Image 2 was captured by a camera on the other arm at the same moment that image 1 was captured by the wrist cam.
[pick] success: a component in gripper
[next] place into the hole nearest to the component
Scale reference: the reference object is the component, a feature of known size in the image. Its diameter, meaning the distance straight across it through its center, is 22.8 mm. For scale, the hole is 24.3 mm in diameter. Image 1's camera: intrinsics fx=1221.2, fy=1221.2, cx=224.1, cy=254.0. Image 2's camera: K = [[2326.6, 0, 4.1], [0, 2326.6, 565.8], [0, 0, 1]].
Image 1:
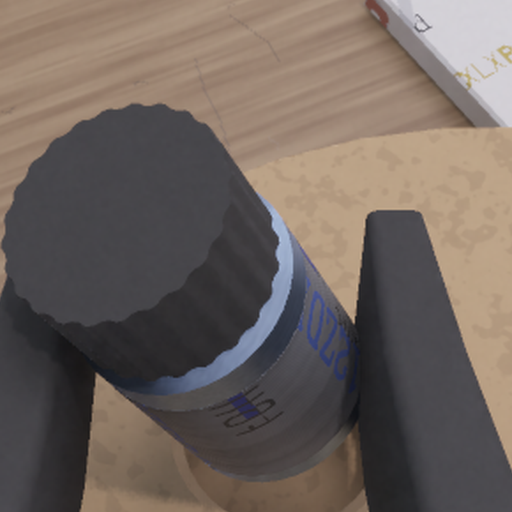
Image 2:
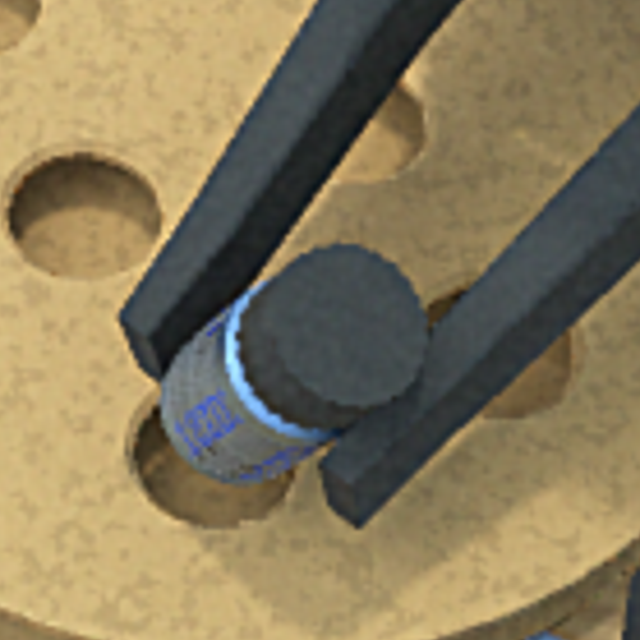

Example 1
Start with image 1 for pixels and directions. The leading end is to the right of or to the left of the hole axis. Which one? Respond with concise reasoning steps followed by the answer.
Leading end at (276, 389), hole at (281, 426)
Gap along the axis ≈ 11.9 mm
Pushed straight in, it lands at (272, 426)
Its miss has a component of 9.2 px left
Scale that way ≈ 8.26 px/mm
Offset = 9.2 / 8.26 = 1.1 mm
So: left
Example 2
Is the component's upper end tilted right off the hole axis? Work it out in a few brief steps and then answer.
Leading end at (276, 389)
30 mm back along its center line: (168, 270)
If it were straight, that would be at (288, 265)
The difference has a component of 119.4 px left
At about 10.87 px/mm, that's 119.4 / 10.87 = 11.0 mm
Its upper end leans asin(11.0 / 30) = 22° that way, so its leading end points right
So: no
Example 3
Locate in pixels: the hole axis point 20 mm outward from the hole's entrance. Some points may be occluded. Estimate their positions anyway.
(289, 360)
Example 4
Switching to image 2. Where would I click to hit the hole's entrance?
(216, 448)
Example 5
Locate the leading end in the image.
(230, 410)
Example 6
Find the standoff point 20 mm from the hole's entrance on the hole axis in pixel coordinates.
(229, 376)
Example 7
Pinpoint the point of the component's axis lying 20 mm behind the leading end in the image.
(284, 372)
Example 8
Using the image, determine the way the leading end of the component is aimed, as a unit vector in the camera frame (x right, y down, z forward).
[-0.27, 0.20, 0.94]
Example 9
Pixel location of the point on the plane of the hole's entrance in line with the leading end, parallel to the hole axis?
(222, 452)
